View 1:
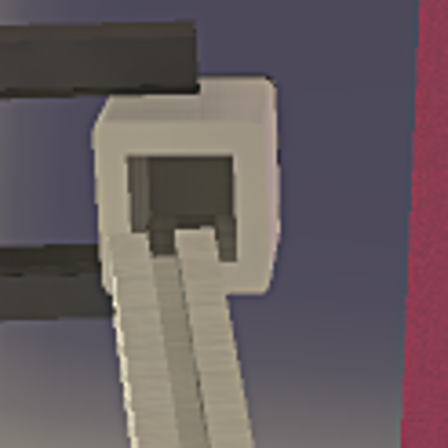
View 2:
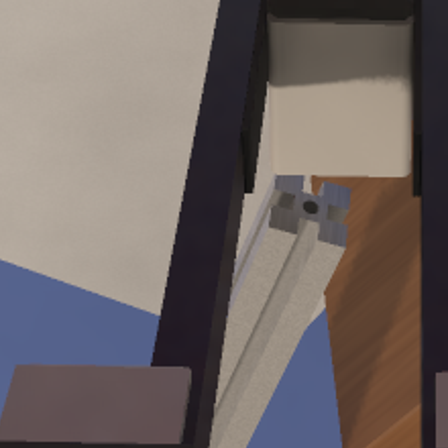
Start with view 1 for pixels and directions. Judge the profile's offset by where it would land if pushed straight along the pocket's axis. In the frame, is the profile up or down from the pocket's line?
It's down from the line in the frame.
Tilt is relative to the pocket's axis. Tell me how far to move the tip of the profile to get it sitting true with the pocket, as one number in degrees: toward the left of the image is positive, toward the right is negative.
-8.8°
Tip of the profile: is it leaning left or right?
Left.
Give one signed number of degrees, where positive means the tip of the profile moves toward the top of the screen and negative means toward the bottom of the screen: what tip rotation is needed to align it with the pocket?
-18.7
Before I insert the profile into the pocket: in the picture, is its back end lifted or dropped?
Dropped
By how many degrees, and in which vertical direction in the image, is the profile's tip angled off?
18.7° up
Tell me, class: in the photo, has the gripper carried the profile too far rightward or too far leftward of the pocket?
It has carried it too far leftward.
